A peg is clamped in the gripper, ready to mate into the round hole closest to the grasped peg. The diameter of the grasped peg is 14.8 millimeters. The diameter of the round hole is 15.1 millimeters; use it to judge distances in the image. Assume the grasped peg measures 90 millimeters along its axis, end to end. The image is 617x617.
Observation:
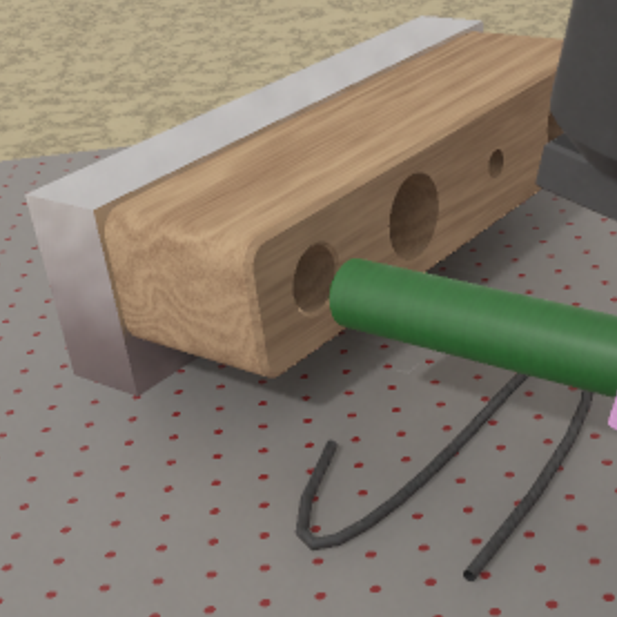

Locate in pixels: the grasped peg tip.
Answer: [347, 291]
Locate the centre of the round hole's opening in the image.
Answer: [317, 279]
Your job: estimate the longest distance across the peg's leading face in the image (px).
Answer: 60
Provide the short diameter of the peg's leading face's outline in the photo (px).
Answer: 34
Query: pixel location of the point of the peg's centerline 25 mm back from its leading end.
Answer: [445, 315]
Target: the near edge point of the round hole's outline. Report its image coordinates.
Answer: [296, 274]
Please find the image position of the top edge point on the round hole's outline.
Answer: [325, 246]
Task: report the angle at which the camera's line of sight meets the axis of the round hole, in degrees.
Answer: 53
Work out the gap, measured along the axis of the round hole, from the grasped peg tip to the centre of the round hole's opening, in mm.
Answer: 11.4
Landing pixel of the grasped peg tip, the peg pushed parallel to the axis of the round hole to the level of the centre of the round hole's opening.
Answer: [306, 281]
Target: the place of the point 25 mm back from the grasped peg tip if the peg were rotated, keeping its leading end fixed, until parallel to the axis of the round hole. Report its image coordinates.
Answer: [445, 315]
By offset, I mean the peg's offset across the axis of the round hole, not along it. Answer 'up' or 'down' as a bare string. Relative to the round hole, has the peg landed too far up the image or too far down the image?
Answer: down
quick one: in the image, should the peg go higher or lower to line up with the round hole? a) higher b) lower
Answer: a
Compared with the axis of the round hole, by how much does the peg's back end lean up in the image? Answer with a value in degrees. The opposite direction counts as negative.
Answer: 0
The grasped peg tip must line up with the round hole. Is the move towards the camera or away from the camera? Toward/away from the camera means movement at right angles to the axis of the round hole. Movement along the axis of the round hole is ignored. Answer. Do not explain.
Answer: away
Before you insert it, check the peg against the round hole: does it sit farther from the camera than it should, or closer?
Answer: Closer
